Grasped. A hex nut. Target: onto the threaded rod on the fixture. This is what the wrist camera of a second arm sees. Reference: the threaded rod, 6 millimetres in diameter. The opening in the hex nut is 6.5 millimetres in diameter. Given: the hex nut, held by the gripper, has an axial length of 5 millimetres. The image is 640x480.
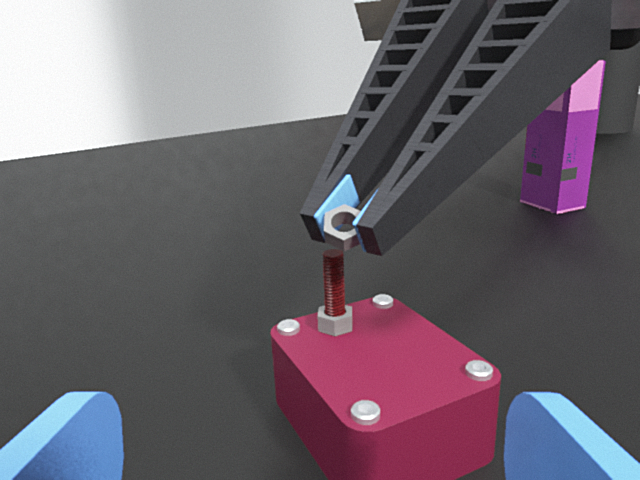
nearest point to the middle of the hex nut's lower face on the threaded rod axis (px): (331, 222)
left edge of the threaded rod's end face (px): (322, 252)

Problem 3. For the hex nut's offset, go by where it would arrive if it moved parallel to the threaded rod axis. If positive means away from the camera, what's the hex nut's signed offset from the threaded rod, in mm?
-9.3 mm
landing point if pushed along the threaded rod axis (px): (345, 265)
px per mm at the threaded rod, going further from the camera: 1.3
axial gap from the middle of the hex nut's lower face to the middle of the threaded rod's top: 8.6 mm
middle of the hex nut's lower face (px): (344, 234)
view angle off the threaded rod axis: 68°
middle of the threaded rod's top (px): (332, 252)
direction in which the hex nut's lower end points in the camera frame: [0.07, 0.59, 0.81]
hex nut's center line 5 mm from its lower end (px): (344, 221)
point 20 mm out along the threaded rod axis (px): (330, 181)

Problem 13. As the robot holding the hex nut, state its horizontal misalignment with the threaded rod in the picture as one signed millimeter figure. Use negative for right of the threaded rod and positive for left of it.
-3.2 mm

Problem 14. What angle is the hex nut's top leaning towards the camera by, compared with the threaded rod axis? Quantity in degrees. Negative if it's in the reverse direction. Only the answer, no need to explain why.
+34

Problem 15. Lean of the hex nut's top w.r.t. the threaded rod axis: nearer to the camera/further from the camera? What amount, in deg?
nearer, 34°
